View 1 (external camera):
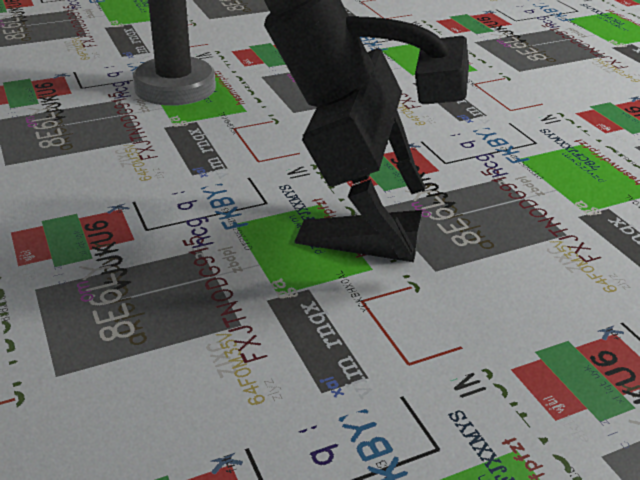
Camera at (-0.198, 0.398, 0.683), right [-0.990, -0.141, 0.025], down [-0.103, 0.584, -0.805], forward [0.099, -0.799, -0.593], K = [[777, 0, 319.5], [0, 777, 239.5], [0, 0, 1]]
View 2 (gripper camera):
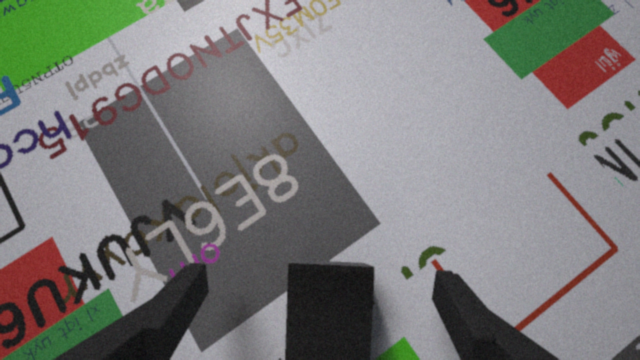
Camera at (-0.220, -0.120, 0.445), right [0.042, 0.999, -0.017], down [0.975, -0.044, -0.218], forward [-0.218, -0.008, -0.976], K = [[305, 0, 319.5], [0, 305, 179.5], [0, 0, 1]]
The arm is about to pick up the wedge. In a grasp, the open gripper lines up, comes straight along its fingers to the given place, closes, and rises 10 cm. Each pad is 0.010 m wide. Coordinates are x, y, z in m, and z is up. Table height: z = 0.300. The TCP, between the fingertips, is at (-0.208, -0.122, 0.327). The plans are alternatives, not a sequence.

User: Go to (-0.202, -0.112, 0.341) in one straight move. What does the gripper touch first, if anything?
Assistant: Nothing

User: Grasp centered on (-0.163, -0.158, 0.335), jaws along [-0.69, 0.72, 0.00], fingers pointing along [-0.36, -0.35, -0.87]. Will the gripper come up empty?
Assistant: Yes.

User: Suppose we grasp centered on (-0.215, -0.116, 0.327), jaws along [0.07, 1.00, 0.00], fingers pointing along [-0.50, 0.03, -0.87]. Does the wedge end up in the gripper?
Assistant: Yes

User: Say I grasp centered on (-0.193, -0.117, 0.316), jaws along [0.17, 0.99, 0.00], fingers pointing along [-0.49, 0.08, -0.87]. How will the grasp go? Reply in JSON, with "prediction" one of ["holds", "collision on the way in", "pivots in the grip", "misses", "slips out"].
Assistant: {"prediction": "holds"}

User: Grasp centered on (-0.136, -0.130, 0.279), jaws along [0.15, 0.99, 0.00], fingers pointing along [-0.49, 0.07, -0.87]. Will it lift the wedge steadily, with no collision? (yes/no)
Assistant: no

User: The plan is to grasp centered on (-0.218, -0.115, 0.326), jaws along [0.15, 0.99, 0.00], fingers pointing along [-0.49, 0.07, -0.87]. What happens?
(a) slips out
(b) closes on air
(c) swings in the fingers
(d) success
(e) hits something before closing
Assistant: d

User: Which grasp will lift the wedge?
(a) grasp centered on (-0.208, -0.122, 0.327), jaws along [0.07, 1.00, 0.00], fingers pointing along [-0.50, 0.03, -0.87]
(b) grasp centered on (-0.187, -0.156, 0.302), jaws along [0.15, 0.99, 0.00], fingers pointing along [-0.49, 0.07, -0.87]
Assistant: (a)

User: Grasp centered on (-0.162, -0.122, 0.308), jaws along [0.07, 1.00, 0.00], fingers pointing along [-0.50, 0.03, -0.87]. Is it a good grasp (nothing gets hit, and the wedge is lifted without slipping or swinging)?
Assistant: Yes.

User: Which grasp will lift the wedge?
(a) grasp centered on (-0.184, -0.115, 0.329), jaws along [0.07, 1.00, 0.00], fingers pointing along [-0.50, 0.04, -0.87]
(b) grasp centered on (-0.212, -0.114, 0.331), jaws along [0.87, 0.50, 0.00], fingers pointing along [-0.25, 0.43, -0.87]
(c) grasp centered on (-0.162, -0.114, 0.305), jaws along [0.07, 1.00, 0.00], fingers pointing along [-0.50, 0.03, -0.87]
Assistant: (c)
